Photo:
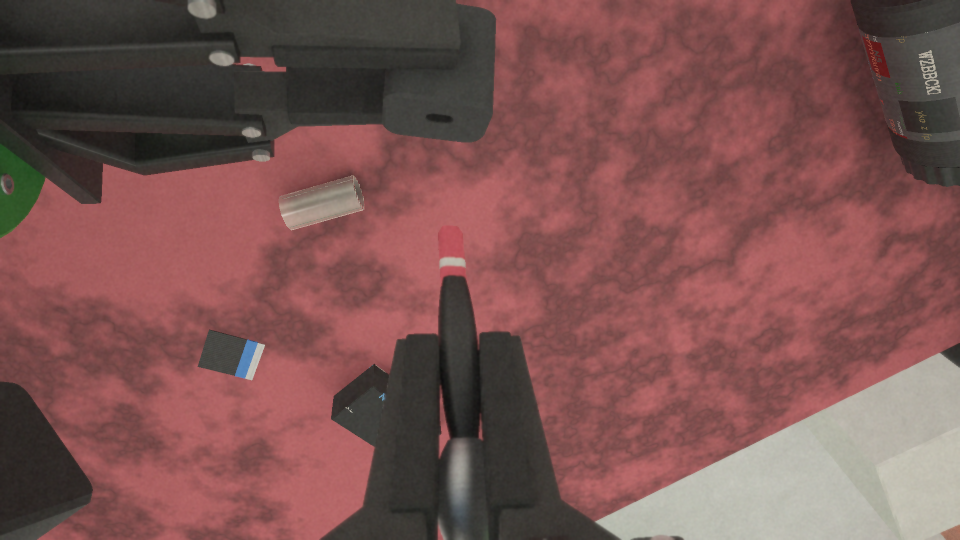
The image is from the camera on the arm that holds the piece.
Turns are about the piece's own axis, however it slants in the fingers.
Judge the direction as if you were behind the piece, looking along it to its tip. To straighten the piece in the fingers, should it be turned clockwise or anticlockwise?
Anticlockwise
